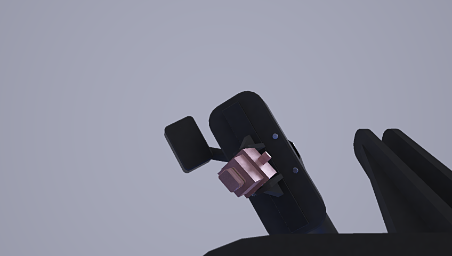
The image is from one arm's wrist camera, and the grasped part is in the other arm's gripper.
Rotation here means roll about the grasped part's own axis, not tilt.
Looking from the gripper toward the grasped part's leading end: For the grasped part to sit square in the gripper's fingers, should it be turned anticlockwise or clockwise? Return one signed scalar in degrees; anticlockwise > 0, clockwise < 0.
12.6

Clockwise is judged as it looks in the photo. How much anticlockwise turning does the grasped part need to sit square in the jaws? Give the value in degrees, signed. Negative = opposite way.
-12.6

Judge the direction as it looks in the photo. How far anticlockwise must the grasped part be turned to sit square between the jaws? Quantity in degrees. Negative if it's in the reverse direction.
-12.6
